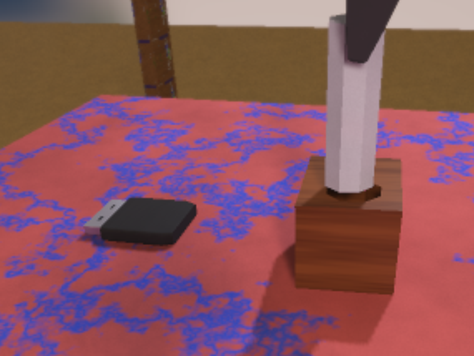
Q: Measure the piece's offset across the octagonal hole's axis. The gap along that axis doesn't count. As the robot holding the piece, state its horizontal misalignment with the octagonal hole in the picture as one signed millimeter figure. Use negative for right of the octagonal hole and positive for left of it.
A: +2.2 mm

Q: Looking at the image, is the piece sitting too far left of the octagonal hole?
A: Yes
